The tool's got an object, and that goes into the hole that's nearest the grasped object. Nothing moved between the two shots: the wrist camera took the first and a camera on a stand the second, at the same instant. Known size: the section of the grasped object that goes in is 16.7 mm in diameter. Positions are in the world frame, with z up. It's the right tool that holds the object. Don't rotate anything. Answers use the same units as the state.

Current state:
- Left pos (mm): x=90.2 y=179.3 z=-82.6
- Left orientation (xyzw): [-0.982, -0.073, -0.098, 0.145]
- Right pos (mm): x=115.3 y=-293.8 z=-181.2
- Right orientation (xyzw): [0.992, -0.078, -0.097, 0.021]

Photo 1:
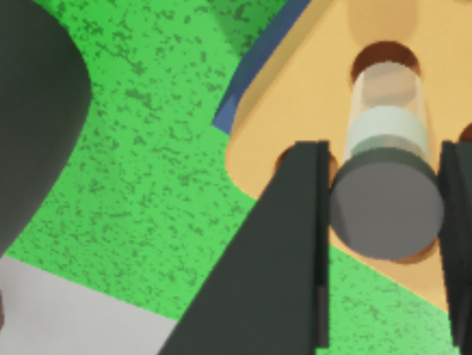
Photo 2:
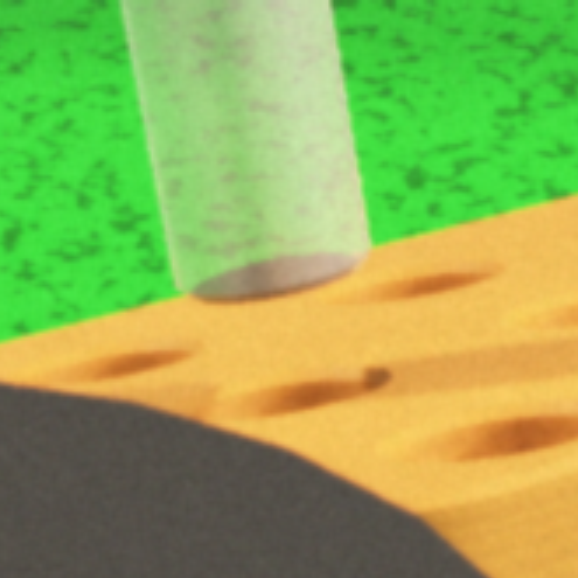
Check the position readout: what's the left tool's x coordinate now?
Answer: 90.2 mm

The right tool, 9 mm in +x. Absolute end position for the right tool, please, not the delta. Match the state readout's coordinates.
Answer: x=124.3 y=-293.8 z=-181.2
